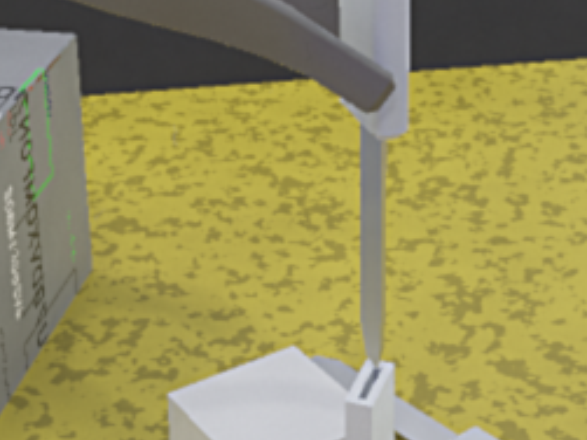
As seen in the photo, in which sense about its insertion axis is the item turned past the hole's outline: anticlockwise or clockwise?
anticlockwise
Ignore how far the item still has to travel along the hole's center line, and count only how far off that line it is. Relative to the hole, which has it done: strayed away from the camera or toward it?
away
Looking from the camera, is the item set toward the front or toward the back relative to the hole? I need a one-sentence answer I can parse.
It is set toward the back.
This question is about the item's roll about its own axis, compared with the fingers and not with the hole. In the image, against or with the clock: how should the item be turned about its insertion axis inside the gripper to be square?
with the clock
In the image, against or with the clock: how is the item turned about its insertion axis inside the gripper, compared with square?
against the clock
